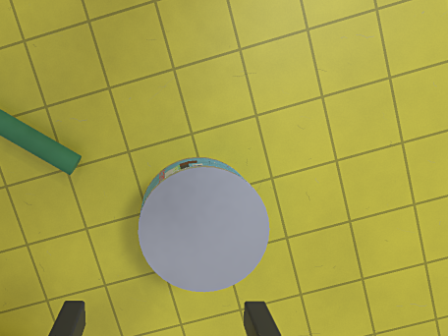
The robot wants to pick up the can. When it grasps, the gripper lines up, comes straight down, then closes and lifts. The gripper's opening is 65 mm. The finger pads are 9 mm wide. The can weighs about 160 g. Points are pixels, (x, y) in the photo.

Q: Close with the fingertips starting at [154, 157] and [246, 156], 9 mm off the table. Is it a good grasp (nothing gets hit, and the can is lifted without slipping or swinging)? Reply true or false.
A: false
